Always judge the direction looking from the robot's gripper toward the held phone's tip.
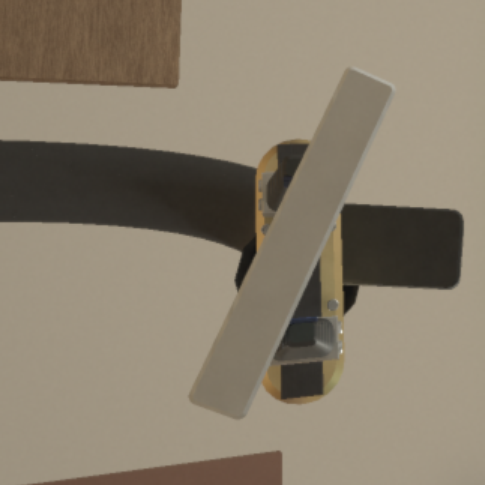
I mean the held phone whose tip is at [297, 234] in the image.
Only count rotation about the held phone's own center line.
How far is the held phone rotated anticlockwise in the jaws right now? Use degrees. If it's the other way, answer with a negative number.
+26
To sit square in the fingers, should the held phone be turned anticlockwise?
no
